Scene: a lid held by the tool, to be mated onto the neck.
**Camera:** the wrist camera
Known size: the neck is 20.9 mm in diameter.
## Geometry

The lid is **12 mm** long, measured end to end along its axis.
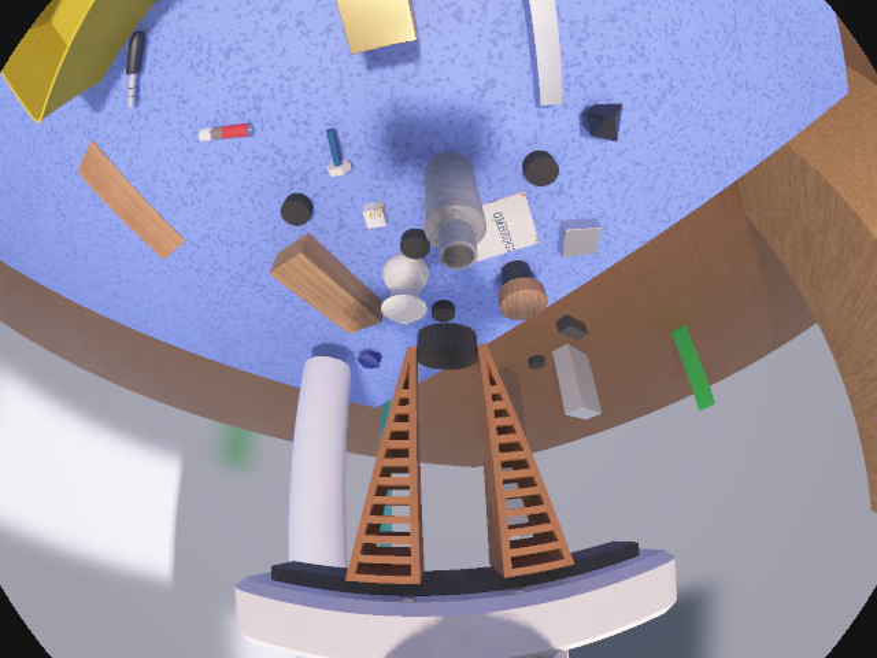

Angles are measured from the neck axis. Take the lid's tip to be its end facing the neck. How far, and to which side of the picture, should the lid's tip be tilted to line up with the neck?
4° to the left

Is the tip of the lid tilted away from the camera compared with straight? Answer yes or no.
no

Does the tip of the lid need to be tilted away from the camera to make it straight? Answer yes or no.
yes

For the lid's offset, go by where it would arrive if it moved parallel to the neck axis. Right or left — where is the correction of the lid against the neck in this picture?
Right

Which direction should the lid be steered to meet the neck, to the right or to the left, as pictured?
It should be steered to the right.

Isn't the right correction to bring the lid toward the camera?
Yes

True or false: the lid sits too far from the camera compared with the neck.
True

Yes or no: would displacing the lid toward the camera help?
Yes
